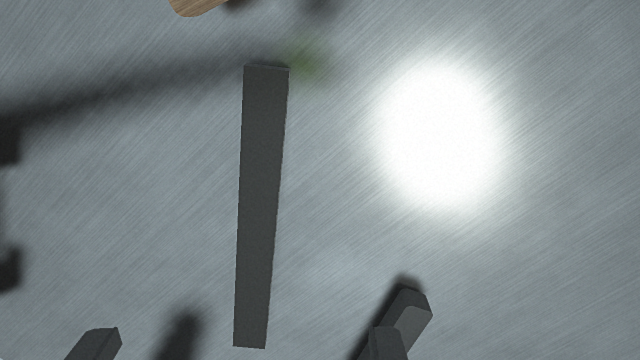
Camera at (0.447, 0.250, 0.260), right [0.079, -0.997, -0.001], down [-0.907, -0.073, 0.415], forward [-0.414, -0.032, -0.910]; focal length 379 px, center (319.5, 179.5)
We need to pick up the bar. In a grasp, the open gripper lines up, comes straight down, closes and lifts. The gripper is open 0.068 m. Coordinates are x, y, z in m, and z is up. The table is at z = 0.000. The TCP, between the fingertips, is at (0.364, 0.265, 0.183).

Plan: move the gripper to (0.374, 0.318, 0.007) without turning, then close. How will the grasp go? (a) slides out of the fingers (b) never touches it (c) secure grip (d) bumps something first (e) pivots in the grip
d
